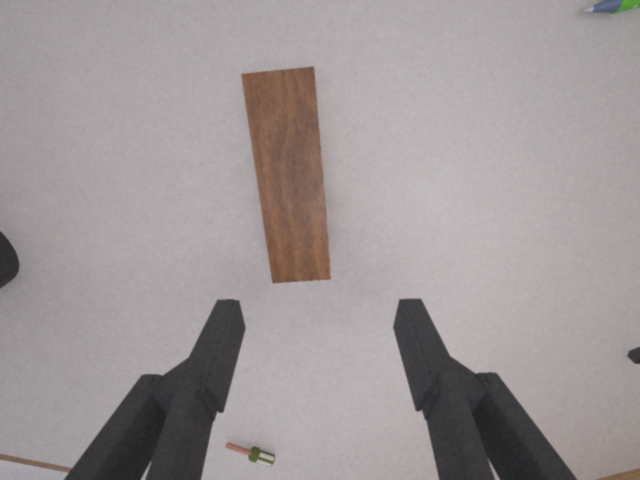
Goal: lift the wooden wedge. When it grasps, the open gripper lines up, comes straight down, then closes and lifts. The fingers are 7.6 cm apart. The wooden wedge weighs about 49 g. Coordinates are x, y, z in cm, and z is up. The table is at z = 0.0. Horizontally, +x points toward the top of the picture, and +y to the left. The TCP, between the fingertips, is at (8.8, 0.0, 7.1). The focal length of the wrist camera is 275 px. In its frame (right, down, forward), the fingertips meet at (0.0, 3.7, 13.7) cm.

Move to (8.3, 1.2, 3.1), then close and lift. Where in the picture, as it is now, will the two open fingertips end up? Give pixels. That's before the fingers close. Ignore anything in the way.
(239, 269) and (360, 268)

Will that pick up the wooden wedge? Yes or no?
Yes
